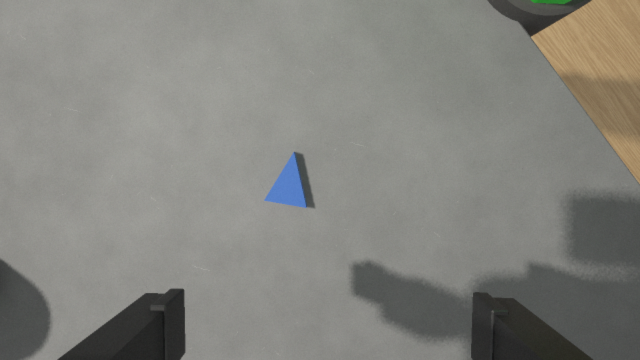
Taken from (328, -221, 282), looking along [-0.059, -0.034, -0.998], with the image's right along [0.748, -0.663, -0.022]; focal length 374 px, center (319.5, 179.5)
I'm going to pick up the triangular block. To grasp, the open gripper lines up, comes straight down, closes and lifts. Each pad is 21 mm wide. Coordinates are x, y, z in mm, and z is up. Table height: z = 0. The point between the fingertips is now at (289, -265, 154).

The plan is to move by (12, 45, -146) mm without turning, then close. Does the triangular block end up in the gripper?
Yes

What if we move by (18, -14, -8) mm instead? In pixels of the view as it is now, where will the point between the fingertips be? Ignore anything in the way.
(387, 310)
